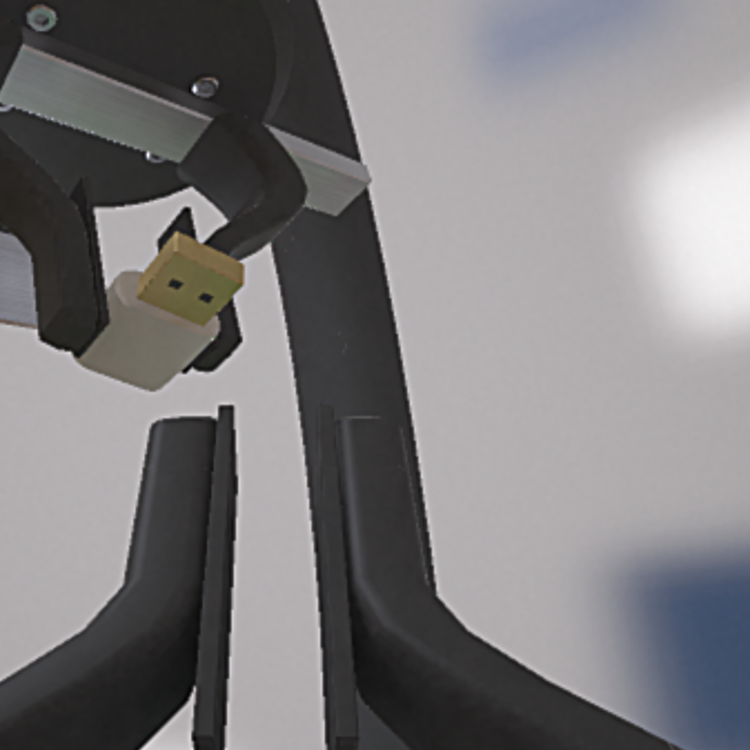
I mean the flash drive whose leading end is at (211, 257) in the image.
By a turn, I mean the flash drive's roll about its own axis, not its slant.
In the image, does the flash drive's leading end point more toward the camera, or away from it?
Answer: toward
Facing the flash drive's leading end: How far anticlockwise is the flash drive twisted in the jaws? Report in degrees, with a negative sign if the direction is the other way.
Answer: -14
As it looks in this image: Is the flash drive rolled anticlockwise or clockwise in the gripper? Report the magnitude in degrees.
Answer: 14 degrees clockwise
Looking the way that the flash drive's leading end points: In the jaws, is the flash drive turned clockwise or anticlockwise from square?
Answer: anticlockwise
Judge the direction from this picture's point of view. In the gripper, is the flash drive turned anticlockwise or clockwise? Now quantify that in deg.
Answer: 14 degrees clockwise
